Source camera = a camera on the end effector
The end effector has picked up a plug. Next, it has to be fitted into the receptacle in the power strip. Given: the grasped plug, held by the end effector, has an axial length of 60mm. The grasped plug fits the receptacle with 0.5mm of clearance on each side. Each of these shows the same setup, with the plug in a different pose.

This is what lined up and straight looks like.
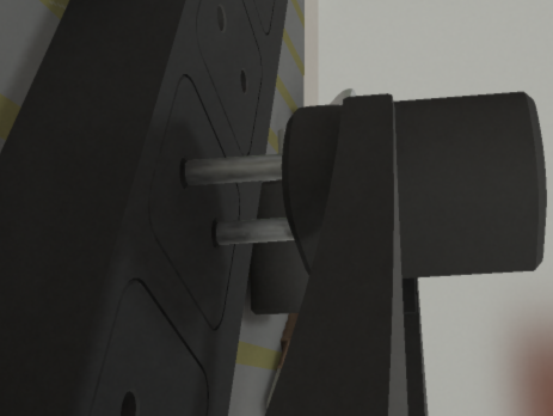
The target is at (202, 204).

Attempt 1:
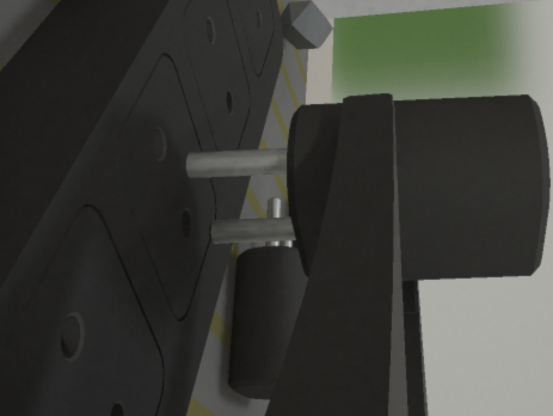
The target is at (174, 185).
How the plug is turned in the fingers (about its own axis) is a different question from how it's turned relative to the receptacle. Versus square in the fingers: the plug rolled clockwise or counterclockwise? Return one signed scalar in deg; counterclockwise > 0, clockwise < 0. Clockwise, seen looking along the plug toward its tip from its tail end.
-3
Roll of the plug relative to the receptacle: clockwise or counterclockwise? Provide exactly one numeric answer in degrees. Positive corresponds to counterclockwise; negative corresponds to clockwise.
10
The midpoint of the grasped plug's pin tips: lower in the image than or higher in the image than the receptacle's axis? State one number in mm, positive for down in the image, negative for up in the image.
2.9
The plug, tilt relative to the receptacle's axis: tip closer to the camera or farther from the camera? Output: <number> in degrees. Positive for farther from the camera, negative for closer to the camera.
-3
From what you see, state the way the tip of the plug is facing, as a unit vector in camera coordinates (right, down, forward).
[-1.00, 0.05, 0.03]
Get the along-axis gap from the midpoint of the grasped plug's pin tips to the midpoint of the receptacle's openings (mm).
4.6 mm

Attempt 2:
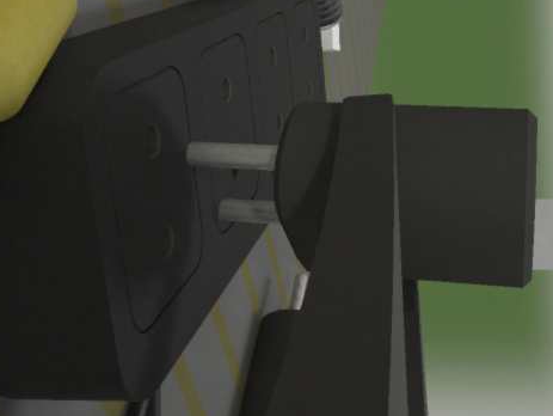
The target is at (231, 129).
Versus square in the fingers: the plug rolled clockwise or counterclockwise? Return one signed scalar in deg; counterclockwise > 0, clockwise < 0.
4
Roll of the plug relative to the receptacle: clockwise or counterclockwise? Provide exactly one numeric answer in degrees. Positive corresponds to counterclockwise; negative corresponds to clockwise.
37
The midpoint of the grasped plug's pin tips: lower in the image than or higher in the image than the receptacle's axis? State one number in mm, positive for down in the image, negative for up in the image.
10.9
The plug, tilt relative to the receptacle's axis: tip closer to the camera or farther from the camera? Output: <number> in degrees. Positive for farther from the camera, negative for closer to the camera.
3
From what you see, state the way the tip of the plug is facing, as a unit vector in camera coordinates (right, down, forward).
[-0.98, -0.03, 0.18]
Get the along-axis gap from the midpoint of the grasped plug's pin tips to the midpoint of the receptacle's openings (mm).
5.8 mm

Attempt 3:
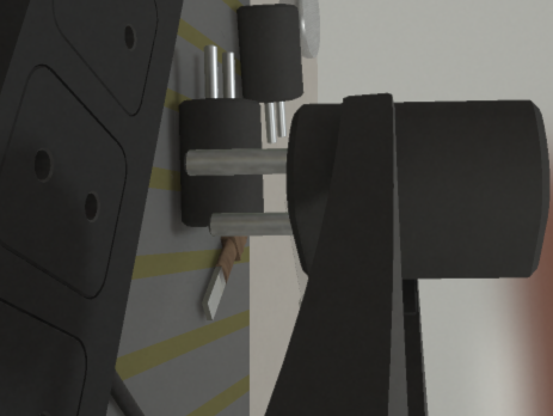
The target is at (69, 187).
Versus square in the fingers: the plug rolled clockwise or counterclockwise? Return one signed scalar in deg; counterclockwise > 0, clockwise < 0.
0
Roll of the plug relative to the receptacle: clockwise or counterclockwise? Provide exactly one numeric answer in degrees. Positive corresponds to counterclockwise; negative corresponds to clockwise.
-12
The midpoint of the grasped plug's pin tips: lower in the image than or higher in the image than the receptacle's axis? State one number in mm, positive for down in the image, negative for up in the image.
2.4
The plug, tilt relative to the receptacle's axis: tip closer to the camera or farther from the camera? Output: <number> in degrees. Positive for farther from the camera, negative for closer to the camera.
-4
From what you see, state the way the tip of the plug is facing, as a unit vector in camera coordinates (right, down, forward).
[-1.00, 0.02, 0.04]
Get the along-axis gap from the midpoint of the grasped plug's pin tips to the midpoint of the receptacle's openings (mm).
25.5 mm

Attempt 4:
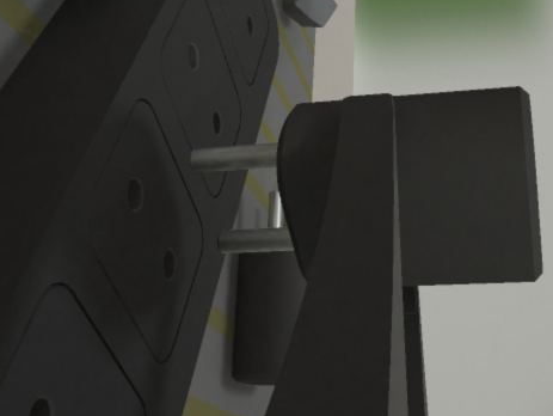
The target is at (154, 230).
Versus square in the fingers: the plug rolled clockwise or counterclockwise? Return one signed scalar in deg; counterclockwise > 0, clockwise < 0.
-17
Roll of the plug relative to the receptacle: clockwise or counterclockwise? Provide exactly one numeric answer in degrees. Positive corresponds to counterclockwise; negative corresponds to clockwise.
-9
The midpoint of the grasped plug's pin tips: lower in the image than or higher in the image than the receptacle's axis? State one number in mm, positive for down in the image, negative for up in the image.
-4.5
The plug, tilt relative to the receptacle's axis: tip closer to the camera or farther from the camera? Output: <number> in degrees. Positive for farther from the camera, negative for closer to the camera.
3
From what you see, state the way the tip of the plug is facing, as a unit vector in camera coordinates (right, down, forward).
[-0.98, 0.08, 0.17]
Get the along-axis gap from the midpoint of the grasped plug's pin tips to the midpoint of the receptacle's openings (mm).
8.7 mm

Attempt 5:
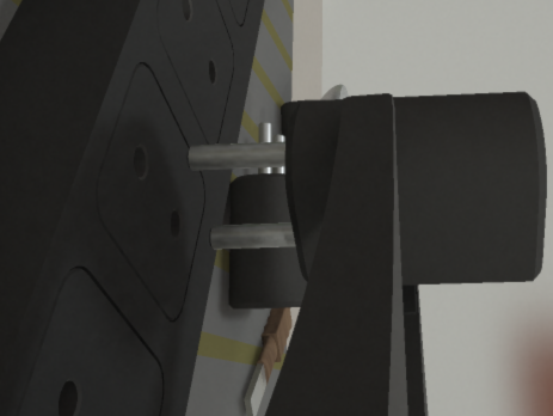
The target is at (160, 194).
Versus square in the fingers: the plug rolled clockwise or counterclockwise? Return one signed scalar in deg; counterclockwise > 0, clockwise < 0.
-13
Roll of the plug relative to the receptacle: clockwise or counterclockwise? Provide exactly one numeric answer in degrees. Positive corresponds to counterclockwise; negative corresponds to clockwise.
-13
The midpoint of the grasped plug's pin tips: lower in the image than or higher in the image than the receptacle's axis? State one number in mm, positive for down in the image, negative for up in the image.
1.3
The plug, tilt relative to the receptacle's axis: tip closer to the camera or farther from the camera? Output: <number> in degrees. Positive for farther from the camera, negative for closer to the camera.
-2
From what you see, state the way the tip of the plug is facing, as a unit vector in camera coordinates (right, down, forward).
[-1.00, 0.04, 0.06]
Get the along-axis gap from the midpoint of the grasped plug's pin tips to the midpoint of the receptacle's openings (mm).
6.9 mm

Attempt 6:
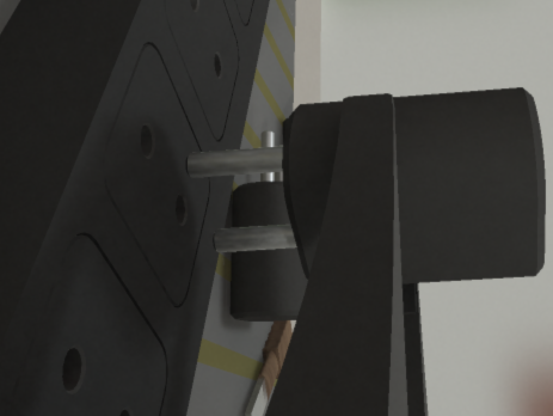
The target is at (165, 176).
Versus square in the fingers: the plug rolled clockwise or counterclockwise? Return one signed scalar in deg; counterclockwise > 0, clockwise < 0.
-11
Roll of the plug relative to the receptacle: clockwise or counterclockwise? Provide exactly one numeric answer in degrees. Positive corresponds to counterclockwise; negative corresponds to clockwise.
-8
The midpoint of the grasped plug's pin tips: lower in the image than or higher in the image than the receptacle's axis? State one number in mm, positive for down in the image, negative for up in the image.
5.5
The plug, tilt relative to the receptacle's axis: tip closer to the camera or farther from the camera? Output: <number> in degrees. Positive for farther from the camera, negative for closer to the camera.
0
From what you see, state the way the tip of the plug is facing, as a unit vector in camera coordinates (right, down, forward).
[-0.99, 0.08, 0.08]
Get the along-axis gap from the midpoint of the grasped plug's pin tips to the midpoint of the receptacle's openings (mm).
5.3 mm

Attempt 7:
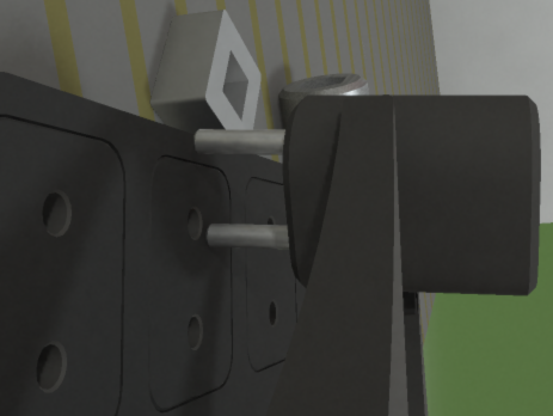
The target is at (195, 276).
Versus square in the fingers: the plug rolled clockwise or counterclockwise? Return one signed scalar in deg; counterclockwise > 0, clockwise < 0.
-28
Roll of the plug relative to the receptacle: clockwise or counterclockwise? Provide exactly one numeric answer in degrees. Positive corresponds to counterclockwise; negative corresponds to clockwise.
30
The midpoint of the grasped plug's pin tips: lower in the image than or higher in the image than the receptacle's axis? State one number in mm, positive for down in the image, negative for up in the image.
-15.5
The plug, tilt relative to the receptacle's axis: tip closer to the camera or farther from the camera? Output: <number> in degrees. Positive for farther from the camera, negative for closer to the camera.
-4
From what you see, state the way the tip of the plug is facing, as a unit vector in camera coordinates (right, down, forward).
[-0.99, 0.00, 0.12]
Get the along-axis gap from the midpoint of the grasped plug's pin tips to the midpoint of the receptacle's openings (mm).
1.4 mm
